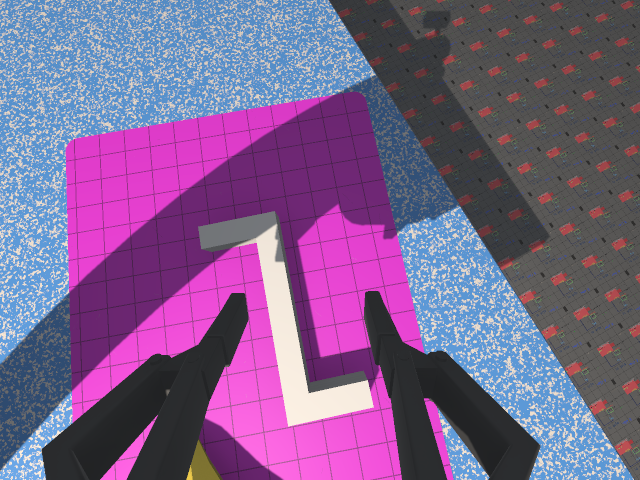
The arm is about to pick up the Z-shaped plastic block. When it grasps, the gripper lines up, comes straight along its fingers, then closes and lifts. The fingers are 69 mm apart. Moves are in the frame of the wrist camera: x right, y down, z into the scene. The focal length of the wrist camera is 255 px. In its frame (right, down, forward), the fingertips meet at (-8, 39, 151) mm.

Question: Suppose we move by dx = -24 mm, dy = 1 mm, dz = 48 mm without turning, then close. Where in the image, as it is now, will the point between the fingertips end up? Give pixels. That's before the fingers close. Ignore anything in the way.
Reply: (278, 291)

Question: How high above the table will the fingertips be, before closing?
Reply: 14 mm

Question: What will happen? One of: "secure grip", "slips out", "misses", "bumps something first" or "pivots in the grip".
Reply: secure grip

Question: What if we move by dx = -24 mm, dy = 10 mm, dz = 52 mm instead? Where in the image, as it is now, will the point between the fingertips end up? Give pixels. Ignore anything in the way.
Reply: (279, 301)

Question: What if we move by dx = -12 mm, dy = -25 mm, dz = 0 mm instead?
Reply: (285, 264)
